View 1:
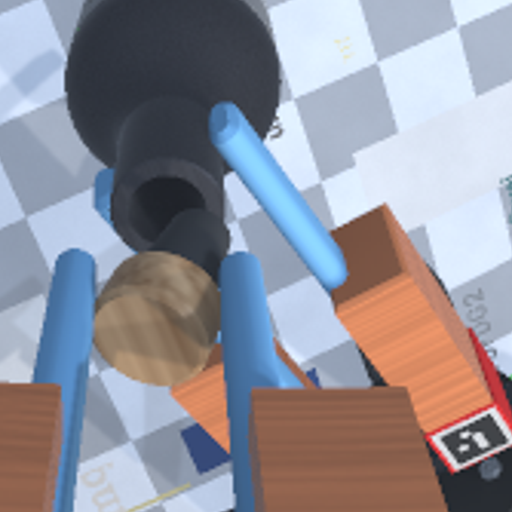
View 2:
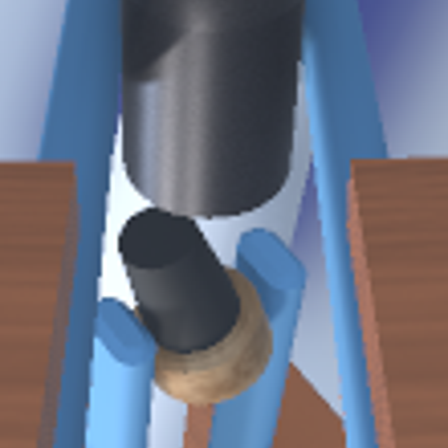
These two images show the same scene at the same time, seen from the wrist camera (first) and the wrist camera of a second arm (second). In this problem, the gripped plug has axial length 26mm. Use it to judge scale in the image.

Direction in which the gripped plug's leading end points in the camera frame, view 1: [0.29, -0.48, 0.83]
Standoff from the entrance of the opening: 11 mm
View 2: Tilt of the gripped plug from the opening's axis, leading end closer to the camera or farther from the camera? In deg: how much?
Closer, 5°
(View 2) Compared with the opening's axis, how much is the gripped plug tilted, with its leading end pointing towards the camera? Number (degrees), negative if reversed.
5
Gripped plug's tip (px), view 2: x=156, y=236
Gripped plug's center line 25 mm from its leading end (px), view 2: x=210, y=349
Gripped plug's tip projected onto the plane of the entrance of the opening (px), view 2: x=157, y=165
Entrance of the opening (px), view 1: x=167, y=211
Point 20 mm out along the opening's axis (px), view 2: x=202, y=279
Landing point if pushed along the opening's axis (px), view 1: x=199, y=200
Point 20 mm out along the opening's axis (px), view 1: x=164, y=277
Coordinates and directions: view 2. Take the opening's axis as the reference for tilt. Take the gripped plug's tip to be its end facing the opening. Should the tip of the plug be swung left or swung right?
It should be swung right.
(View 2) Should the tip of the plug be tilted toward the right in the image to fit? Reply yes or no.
yes
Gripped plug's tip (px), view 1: x=200, y=235
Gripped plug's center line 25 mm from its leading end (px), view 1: x=147, y=337
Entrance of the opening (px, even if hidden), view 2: x=206, y=160
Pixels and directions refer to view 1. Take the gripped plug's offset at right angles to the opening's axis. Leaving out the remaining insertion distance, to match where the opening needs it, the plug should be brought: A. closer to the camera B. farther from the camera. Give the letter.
B
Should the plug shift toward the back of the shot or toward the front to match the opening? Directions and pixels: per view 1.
Toward the back
